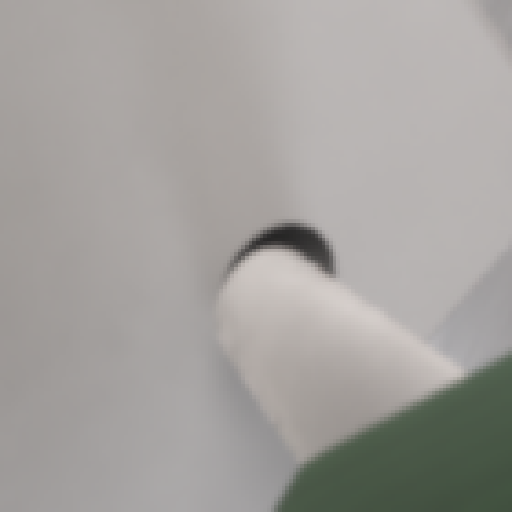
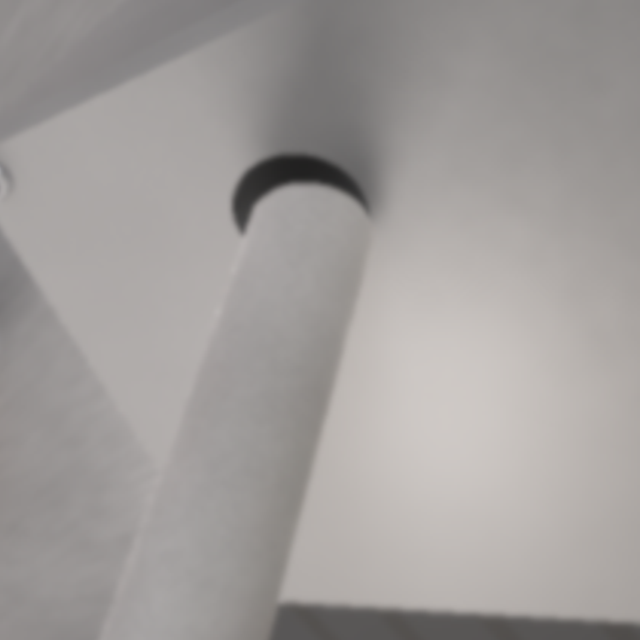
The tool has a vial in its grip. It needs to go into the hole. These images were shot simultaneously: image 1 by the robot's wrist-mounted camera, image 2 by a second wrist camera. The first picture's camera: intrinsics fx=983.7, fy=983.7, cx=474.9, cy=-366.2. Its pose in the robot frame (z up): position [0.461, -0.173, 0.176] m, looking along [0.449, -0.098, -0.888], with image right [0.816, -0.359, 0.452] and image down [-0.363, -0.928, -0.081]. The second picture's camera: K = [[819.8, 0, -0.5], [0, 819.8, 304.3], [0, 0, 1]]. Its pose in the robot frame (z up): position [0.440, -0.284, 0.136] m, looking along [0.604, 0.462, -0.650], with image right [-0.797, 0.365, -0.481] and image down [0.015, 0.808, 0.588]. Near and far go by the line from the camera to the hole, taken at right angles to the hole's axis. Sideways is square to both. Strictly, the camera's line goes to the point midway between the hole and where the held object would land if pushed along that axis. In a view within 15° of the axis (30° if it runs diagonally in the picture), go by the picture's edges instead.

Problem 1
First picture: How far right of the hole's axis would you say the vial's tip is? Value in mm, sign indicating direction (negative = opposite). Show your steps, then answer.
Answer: Tip at [267, 306], hole at [279, 286]
Gap along the axis ≈ 1.7 mm
Pushed straight in, it lands at [263, 298]
Its miss has a component of 19.9 px left
Scale that way ≈ 10.35 px/mm
Offset = 19.9 / 10.35 = 1.9 mm
=> -1.9
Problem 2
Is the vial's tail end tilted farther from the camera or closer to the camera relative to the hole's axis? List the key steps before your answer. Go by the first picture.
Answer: If it were straight, the vial would be seen about 32° from end-on
It's seen about 16° from end-on
Its tail end leans 32 - 16 = 16° closer to the camera, so its tip points farther from the camera
=> closer
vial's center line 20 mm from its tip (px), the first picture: [311, 351]
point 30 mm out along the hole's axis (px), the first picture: [378, 469]
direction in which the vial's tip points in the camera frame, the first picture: [-0.38, 0.37, 0.85]
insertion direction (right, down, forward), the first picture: [-0.45, 0.08, 0.89]
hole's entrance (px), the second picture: [297, 212]
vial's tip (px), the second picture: [313, 220]
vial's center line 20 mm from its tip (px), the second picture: [258, 397]
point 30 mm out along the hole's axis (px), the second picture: [198, 419]
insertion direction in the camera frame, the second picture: [0.48, -0.59, 0.65]
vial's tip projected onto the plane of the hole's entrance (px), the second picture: [317, 211]
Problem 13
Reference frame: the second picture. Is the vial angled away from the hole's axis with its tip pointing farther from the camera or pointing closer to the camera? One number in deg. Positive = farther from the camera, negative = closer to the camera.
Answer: -17
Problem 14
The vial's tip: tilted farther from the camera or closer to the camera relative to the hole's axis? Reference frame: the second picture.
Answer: closer
